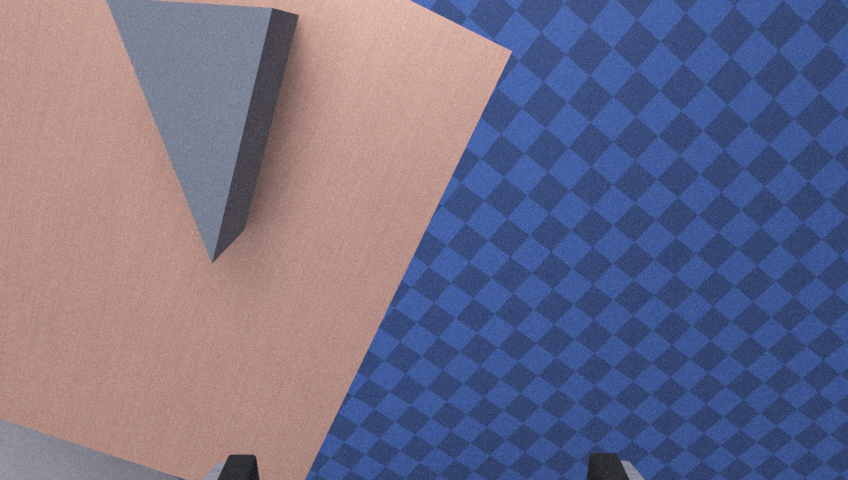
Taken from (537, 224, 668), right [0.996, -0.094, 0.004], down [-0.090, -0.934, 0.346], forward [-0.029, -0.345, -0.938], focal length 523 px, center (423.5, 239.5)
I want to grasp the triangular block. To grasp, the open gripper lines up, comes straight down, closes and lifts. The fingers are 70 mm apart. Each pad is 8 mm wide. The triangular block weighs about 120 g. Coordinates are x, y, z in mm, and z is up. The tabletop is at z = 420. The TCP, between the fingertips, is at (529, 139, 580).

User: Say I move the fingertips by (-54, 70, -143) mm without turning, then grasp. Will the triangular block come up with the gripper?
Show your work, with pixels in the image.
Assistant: Open fingertips: (199, 98) and (362, 98)
Their height above the table: 17 mm
Way in: a finger hits the triangular block at (168, 92).
Answer: No

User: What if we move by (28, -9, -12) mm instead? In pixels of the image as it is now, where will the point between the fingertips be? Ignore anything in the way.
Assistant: (541, 451)

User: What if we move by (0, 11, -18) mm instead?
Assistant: (417, 377)

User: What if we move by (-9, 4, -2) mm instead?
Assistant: (379, 455)
